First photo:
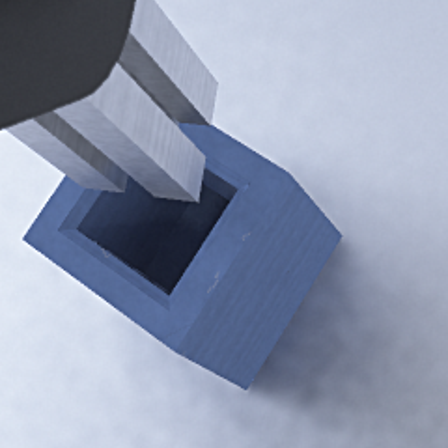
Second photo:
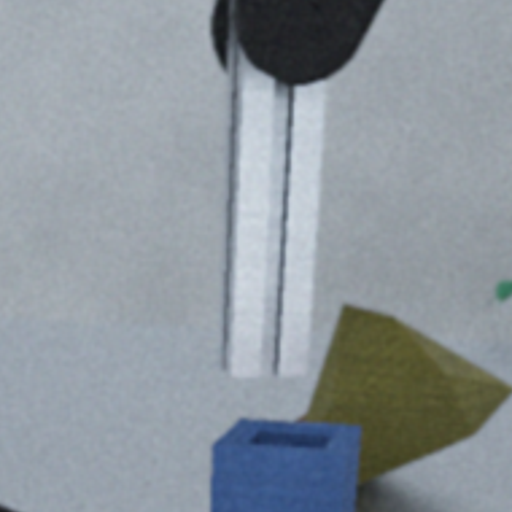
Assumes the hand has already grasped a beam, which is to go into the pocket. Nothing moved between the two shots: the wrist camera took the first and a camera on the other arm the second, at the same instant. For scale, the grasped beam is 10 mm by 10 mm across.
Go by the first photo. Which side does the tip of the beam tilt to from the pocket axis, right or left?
Left
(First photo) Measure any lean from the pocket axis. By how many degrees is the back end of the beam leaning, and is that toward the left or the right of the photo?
2°, toward the right.
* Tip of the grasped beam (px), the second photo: (260, 371)
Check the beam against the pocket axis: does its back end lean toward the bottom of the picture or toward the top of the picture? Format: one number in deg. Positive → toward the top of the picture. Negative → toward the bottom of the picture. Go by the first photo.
-1
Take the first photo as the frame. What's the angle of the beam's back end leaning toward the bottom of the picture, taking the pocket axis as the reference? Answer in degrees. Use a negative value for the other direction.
1
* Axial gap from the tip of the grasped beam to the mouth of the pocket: 8.4 mm
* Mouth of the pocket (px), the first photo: (152, 206)
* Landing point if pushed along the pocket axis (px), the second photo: (257, 433)
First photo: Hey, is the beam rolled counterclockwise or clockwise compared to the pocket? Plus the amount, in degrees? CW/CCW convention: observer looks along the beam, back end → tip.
Counterclockwise, 25°
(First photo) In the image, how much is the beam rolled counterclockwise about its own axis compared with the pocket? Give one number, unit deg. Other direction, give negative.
25
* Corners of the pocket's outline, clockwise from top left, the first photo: (140, 125), (235, 186), (165, 293), (72, 226)
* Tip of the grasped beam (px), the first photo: (150, 135)
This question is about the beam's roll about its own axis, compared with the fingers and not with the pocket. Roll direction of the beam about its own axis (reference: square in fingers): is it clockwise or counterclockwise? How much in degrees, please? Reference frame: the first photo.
0°
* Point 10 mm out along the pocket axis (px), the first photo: (114, 175)
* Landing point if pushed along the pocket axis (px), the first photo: (180, 163)
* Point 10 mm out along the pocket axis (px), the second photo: (293, 361)
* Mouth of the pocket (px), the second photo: (289, 435)
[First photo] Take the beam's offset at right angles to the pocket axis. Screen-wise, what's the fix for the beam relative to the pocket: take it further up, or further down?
Take it further down on the screen.
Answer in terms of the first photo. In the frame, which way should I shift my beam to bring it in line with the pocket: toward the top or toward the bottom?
bottom
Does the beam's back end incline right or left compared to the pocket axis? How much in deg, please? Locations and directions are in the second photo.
0°
